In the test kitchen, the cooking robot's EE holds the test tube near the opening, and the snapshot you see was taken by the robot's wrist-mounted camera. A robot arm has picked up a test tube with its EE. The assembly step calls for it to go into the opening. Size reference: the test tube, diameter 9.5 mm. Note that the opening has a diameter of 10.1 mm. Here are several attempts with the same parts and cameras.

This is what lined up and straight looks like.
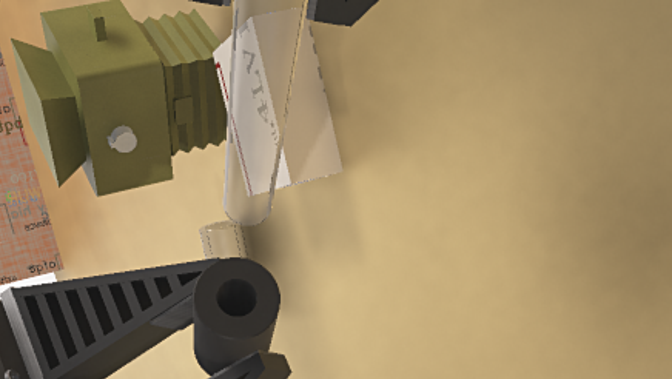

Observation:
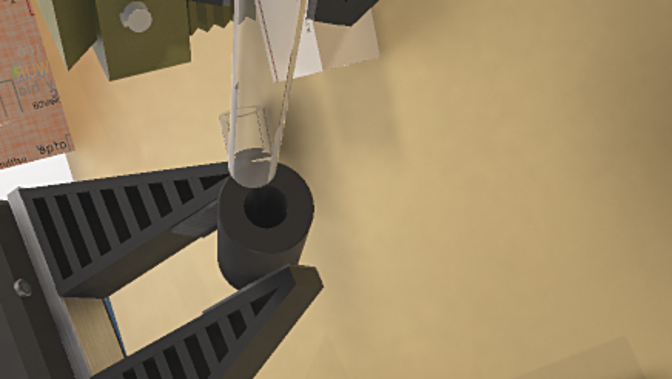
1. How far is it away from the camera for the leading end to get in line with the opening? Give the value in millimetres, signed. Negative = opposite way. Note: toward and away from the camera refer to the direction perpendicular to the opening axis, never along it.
1.3
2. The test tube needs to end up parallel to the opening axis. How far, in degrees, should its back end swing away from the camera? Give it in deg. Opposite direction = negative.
0.0
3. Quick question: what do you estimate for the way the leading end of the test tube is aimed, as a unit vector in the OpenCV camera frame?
[-0.09, 0.10, 0.99]

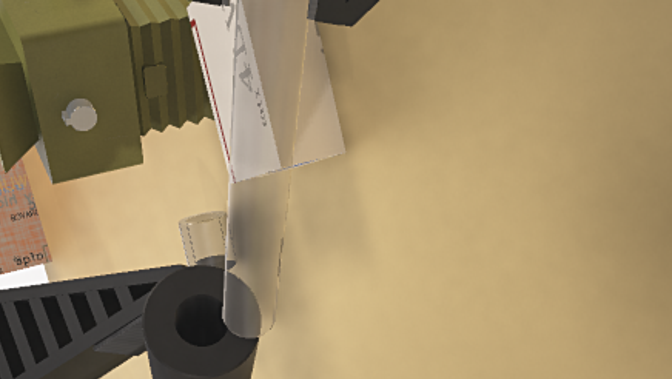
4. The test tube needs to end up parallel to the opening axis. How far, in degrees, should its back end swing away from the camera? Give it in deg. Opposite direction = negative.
-24.1
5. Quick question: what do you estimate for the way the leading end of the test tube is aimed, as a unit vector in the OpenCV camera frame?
[-0.10, 0.60, 0.80]
